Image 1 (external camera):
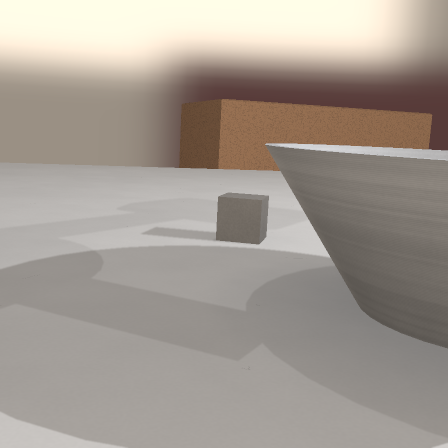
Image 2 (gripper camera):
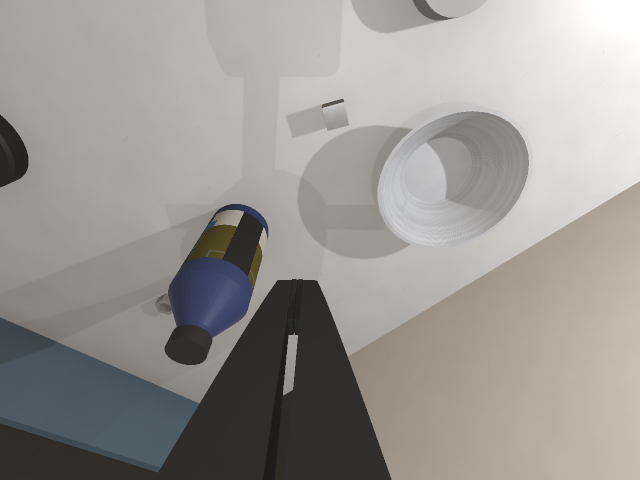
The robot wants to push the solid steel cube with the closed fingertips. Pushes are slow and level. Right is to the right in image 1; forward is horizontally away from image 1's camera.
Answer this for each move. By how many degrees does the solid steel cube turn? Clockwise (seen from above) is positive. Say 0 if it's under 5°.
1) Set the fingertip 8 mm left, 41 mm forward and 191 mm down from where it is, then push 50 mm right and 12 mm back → 44
